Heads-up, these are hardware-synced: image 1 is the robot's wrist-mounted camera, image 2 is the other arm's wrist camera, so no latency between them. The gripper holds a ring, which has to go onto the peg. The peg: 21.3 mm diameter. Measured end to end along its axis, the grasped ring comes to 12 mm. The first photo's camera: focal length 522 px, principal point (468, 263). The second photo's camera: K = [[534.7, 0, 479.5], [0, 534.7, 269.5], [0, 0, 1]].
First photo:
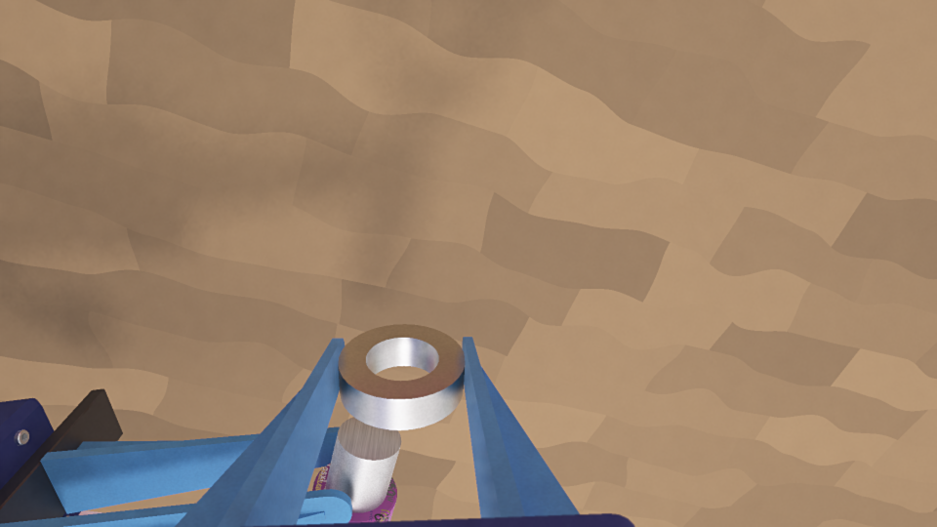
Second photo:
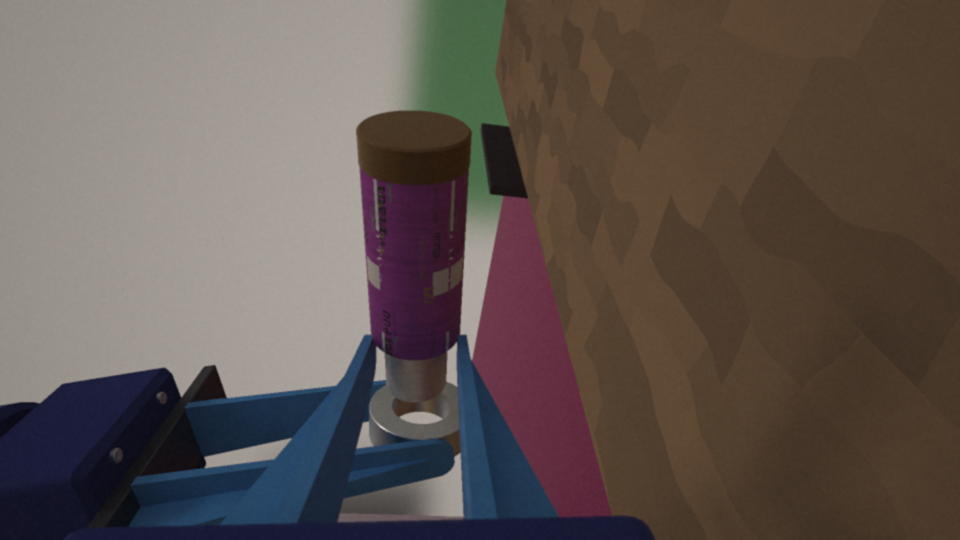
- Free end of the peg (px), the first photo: (370, 436)
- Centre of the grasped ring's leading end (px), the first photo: (402, 387)
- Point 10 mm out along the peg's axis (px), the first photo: (376, 412)
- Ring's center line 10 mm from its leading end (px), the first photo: (402, 361)
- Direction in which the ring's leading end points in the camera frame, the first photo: [-0.06, 0.90, 0.43]
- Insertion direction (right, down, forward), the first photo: [-0.27, 0.90, 0.35]
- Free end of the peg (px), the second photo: (416, 379)
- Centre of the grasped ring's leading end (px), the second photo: (421, 405)
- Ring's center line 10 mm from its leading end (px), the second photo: (420, 426)
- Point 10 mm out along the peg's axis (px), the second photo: (416, 399)
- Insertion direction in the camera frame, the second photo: [0.06, -0.83, -0.56]
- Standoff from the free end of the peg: 20.3 mm
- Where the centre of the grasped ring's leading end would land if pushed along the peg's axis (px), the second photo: (421, 366)
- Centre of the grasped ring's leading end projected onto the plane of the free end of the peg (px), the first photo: (388, 435)
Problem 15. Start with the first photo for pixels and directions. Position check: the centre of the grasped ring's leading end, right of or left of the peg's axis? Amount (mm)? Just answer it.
Right, 5.9 mm
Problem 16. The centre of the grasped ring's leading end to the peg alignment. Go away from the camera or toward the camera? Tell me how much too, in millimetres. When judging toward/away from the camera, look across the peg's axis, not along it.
Toward, 2.6 mm
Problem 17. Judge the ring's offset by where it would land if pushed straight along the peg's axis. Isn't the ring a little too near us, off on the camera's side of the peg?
No
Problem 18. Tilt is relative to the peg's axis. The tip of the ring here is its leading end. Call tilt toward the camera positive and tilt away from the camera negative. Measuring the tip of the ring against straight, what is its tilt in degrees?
-4.6°
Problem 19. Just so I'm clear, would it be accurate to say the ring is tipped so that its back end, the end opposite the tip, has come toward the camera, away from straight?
Yes
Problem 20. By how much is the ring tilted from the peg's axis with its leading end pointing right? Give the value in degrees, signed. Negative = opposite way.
12.4
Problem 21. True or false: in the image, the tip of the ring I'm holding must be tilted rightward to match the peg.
False
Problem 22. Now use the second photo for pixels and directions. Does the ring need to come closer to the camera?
Yes.
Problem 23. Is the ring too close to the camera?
No.
